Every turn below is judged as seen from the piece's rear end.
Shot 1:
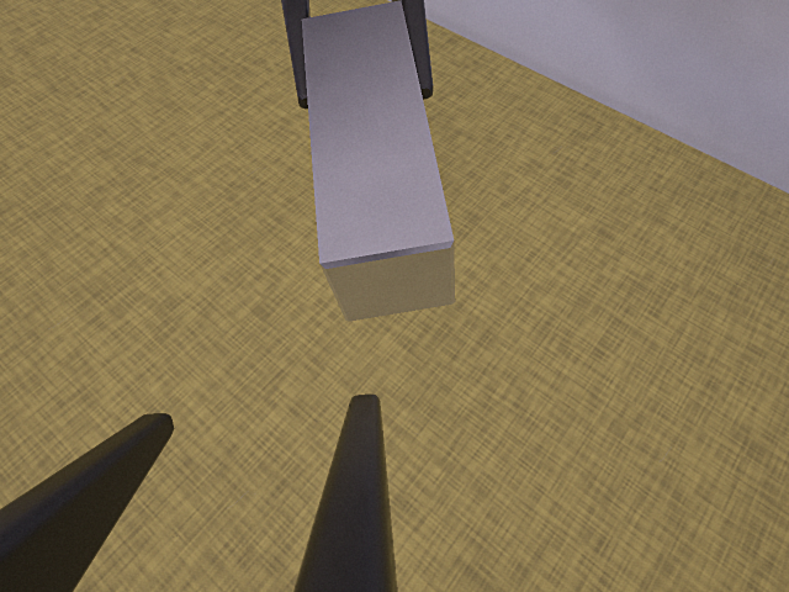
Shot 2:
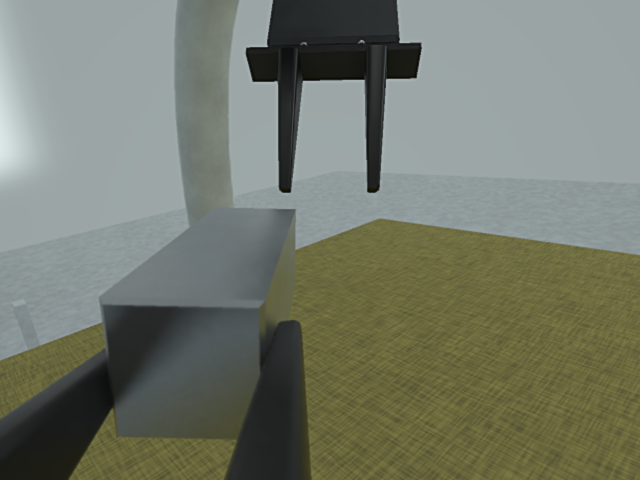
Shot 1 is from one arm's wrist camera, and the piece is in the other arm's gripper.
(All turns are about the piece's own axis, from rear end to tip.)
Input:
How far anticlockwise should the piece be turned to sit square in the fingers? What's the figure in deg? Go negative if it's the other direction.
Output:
7
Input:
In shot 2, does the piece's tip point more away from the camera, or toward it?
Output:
away
